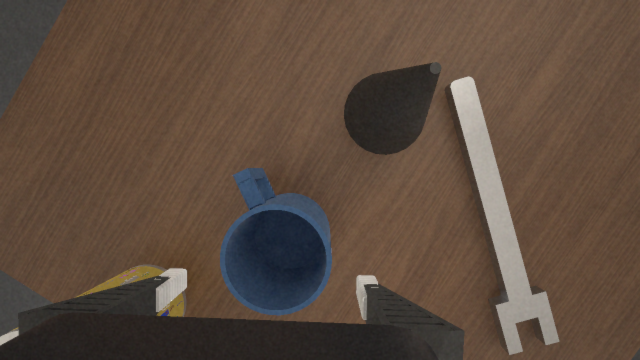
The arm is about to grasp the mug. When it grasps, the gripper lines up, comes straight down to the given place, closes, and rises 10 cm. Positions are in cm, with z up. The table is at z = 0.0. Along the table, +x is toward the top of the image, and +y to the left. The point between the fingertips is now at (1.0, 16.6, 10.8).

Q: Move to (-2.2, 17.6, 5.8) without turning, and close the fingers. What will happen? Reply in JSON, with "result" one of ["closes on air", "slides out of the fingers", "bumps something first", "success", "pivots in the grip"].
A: {"result": "slides out of the fingers"}

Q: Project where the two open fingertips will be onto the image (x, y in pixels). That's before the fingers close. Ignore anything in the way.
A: (206, 294) and (335, 299)

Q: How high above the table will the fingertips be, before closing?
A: 5.8 cm

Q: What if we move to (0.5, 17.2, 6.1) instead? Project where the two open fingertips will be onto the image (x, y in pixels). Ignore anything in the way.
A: (209, 260) and (340, 265)

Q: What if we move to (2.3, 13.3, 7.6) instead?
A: (256, 241) and (399, 246)
